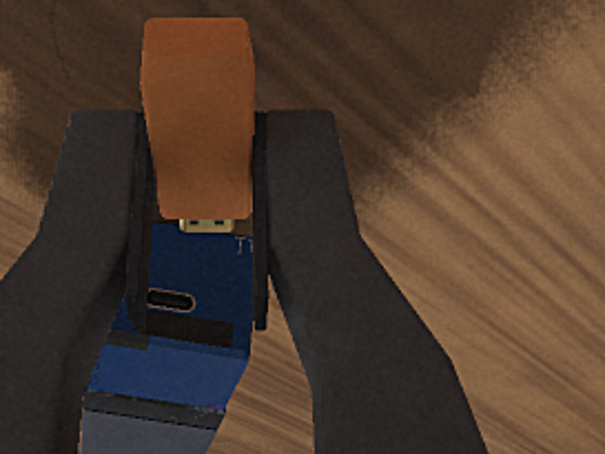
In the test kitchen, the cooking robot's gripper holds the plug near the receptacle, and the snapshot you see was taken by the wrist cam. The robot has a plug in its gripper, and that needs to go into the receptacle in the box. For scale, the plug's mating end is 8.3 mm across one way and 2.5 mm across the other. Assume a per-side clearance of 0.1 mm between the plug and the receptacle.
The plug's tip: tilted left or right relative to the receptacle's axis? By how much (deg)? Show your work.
Tip at (207, 225)
30 mm back along its center line: (200, 106)
If it were straight, that would be at (240, 108)
The difference has a component of 39.9 px left
At about 8.14 px/mm, that's 39.9 / 8.14 = 4.9 mm
Its rear end leans asin(4.9 / 30) = 9° that way, so its tip points right
Answer: Right, 9°

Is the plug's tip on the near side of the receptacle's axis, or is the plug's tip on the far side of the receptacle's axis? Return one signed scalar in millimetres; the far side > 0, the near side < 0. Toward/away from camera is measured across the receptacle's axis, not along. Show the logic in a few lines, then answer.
Tip at (207, 225), receptacle at (169, 300)
Gap along the axis ≈ 26.0 mm
Pushed straight in, it lands at (187, 296)
Its miss has a component of 8.5 px to the far side
Scale that way ≈ 5.24 px/mm
Offset = 8.5 / 5.24 = 1.6 mm
Answer: +1.6

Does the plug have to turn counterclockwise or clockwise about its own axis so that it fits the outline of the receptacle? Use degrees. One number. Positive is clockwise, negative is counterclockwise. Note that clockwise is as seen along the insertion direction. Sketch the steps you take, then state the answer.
Across its tip, its midline runs from (180, 225) to (234, 225)
Matched to the receptacle, that would run from (180, 223) to (234, 228)
So it's rolled about 6° counterclockwise
Answer: +6

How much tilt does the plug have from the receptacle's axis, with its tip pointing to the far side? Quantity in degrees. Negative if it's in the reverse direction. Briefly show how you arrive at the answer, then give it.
If it were straight, the plug would be seen about 30° from end-on
It's seen about 29° from end-on
Its rear end leans 30 - 29 = 1° to the near side, so its tip points to the far side
Answer: +1

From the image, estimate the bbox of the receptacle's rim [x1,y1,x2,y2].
[145, 290, 193, 310]

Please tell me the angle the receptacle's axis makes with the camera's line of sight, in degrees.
24°

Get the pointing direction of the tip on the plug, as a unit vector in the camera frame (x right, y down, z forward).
[0.00, 0.58, 0.81]

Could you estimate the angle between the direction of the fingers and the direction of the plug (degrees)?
90°
